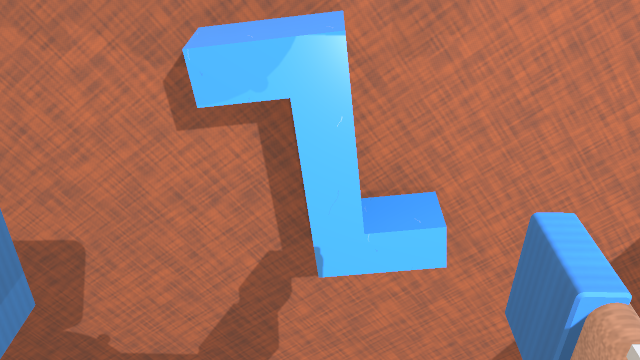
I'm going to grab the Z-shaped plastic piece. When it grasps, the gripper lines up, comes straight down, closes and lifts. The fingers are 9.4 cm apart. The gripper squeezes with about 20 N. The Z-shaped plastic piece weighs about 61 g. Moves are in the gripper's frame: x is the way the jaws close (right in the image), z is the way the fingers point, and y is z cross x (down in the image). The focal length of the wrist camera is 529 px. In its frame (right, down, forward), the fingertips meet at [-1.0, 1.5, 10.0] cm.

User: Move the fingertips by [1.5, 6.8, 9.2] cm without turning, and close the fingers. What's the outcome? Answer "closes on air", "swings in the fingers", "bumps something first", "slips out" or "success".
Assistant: success

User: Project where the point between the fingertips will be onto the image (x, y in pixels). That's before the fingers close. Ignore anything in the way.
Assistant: [332, 244]

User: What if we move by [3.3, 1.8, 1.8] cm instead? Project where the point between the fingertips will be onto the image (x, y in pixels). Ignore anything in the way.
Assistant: [418, 270]

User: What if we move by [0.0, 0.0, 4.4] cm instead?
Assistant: [284, 150]

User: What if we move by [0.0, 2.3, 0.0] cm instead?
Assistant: [271, 345]

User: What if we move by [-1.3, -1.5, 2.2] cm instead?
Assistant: [213, 139]

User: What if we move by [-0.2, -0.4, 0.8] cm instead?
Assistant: [259, 220]

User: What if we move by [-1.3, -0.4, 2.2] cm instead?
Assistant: [215, 180]
